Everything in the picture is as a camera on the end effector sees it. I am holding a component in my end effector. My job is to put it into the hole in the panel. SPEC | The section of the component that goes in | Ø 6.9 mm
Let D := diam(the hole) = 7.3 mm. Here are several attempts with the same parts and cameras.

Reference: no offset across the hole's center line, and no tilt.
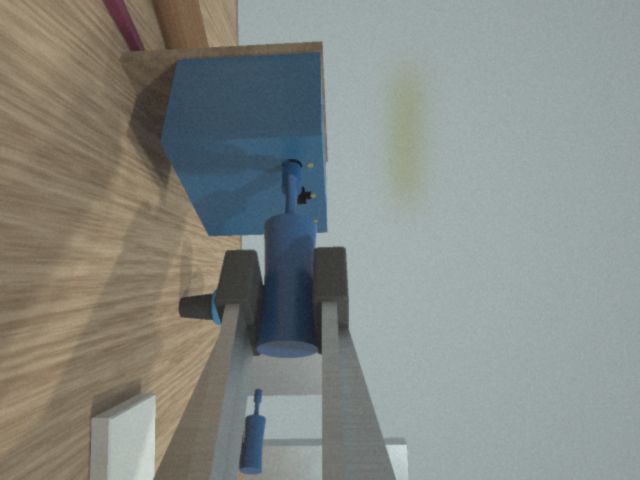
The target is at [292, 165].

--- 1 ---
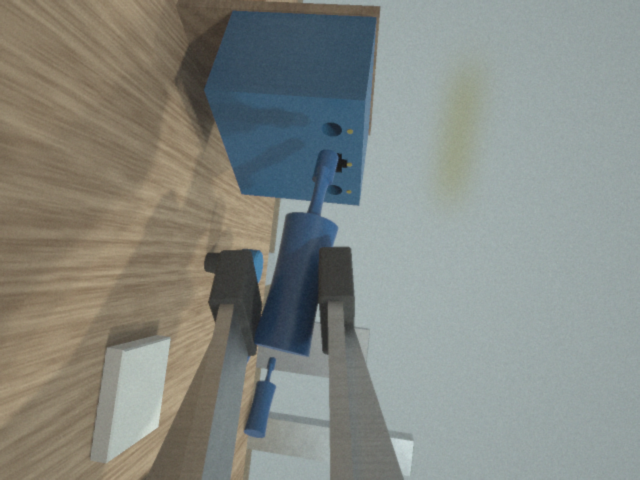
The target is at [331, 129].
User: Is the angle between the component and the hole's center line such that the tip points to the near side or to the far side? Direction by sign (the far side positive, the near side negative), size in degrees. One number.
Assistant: -11
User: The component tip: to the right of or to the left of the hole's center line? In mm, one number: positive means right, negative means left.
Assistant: +0.4
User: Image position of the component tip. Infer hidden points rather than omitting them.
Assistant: [328, 154]
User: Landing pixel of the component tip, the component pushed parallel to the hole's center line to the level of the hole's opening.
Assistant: [333, 125]

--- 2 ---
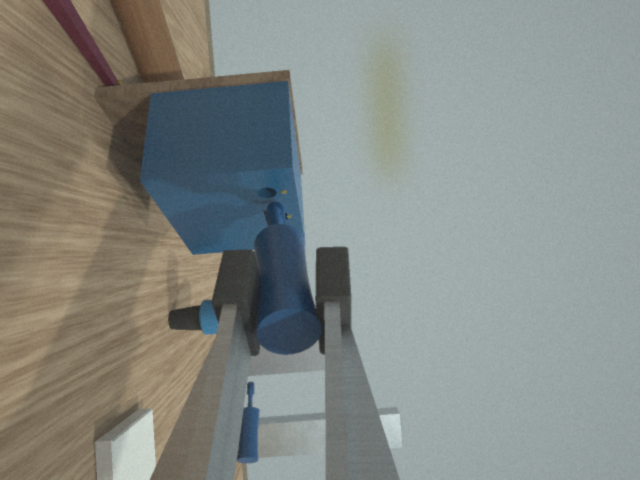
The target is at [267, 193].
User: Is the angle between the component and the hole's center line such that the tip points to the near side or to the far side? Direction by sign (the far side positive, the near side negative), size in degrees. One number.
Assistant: +29
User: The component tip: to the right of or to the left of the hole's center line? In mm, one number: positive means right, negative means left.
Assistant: +3.0
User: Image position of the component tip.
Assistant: [275, 208]
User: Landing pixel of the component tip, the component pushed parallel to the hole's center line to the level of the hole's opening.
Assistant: [275, 200]

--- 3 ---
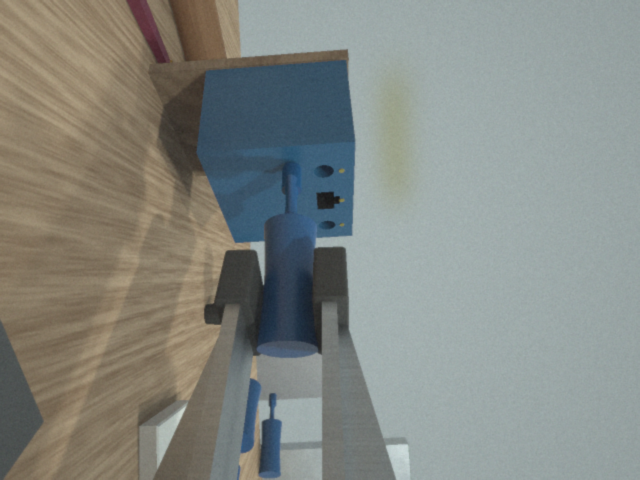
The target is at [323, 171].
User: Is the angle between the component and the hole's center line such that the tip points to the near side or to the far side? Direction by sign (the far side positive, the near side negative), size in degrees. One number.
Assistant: 0
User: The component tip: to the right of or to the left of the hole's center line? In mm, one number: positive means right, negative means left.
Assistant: -11.4
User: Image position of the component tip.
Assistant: [292, 167]
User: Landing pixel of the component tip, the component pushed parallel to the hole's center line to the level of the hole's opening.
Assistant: [291, 165]

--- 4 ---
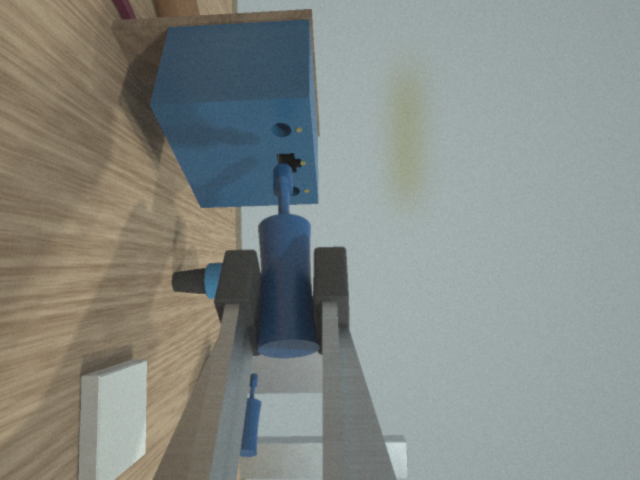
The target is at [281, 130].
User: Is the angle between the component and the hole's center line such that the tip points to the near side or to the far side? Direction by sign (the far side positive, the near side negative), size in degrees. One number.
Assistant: +1
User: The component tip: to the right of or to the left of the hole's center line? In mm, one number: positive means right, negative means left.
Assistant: +1.0
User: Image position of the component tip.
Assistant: [282, 169]
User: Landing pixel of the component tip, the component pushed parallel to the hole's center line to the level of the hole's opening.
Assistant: [283, 141]

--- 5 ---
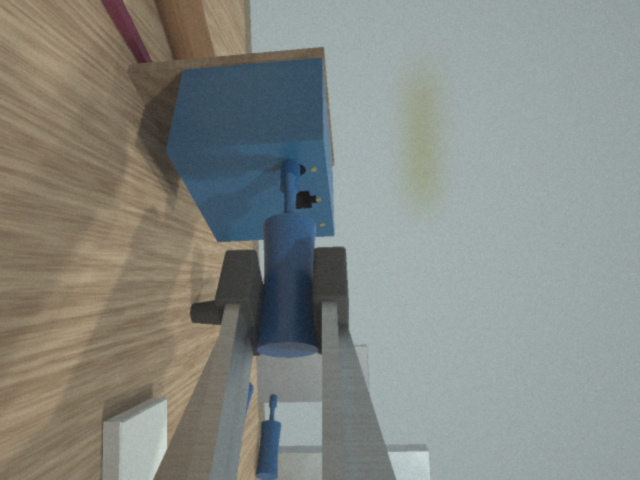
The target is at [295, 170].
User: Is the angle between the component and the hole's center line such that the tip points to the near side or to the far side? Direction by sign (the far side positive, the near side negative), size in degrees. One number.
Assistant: -2
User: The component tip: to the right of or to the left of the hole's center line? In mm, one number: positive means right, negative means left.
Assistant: -1.9
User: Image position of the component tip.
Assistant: [290, 165]
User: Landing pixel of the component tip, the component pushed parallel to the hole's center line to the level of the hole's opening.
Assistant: [290, 164]
